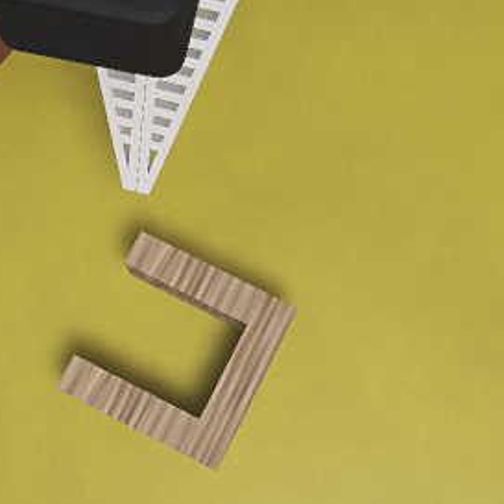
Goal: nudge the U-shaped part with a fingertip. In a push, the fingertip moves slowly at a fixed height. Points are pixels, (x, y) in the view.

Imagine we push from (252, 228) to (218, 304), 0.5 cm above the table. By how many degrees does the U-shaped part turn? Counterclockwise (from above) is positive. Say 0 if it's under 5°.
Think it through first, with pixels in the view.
In the view, it goes mostly down.
The center of mass is at (193, 358).
The push's line passes through the center of mass.
Pushing down, through the center of mass, slides it with almost no turn.
Answer: 0
